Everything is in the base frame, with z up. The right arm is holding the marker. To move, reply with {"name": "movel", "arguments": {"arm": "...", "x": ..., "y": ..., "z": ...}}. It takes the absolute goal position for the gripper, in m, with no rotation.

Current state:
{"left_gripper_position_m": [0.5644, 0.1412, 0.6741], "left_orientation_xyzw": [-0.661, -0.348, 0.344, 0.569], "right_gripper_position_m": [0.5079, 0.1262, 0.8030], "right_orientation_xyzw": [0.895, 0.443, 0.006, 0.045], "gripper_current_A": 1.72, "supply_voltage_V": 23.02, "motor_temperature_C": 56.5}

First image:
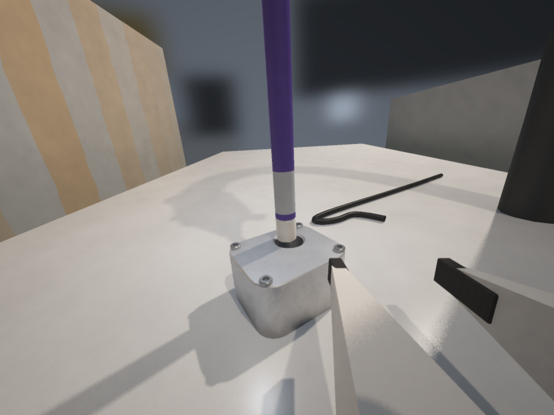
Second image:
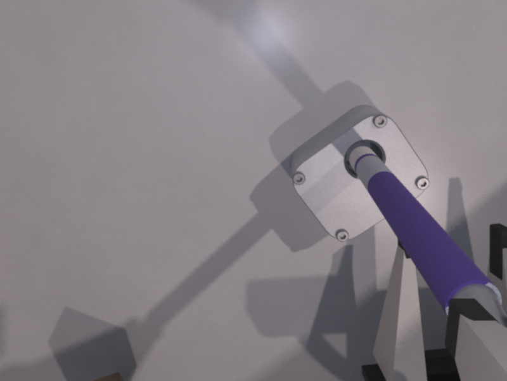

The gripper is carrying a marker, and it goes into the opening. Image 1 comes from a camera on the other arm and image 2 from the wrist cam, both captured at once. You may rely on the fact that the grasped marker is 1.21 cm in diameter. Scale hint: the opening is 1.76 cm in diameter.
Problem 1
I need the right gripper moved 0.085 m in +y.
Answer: {"name": "movel", "arguments": {"arm": "right", "x": 0.5079, "y": 0.2112, "z": 0.8030}}
